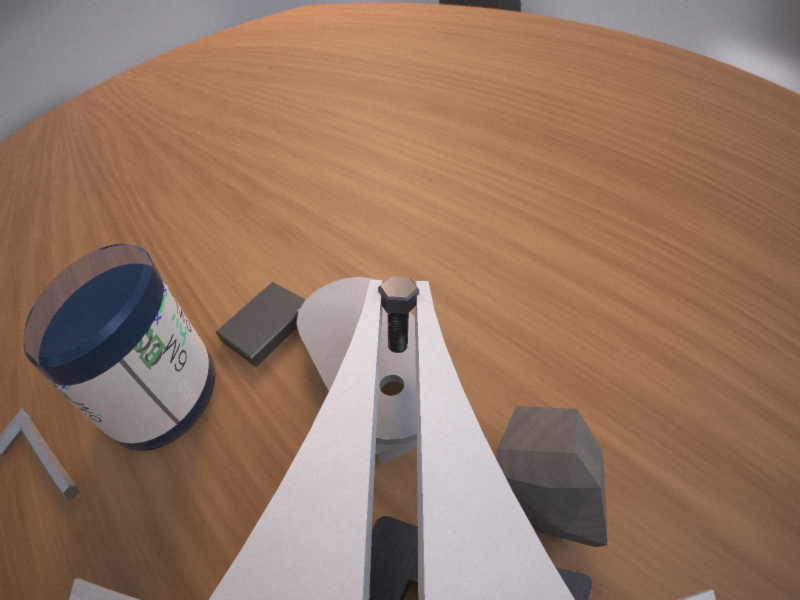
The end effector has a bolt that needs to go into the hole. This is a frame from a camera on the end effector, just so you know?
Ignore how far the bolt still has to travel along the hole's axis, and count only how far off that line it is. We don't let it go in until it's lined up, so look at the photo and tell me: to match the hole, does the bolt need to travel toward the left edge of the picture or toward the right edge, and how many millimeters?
Toward the left edge, 3.9 mm
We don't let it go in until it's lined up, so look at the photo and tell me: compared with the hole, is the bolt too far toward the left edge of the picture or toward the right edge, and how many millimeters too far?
Toward the right edge, 3.9 mm
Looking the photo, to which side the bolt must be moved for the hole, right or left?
Left
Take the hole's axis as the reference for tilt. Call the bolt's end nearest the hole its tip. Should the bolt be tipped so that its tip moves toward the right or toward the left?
Its tip should move toward the right.
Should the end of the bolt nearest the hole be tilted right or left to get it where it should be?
right
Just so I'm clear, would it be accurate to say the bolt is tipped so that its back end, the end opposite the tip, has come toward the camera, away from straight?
No
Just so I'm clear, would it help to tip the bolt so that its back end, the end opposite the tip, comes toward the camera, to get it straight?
Yes
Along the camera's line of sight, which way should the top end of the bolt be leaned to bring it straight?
Toward the camera
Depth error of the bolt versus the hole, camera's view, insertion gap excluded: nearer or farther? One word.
farther
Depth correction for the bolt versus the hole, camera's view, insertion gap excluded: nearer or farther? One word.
nearer
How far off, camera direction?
8.2 mm too far from the camera.
